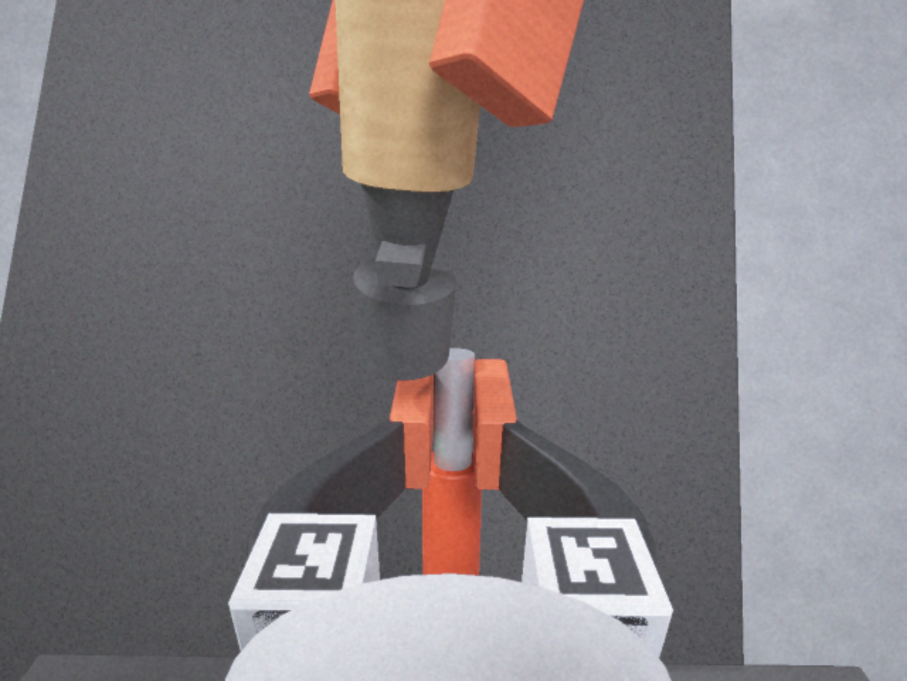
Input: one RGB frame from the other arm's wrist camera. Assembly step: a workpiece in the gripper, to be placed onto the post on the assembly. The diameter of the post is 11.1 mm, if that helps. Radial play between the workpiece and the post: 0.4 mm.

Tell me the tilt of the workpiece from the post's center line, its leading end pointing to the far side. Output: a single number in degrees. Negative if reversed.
19.6

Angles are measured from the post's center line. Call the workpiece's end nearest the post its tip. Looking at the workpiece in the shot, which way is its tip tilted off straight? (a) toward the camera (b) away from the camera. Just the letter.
b

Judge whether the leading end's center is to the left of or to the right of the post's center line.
left

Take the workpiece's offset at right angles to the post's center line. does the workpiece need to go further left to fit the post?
no

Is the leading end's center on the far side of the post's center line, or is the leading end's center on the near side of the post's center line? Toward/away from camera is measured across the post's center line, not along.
near side
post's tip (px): (454, 354)
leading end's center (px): (403, 351)
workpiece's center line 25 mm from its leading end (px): (405, 255)
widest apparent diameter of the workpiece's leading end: 93 px
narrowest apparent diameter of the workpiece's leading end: 56 px
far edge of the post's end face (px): (453, 348)
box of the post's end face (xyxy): [433, 348, 474, 360]
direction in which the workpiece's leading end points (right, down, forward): [-0.08, 0.81, 0.58]
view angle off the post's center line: 72.5 degrees
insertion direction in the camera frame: [-0.01, 0.96, 0.28]
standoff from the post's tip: 6.0 mm
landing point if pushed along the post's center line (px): (403, 375)
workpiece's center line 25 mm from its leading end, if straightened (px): (401, 243)
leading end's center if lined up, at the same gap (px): (454, 332)
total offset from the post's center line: 21.5 mm
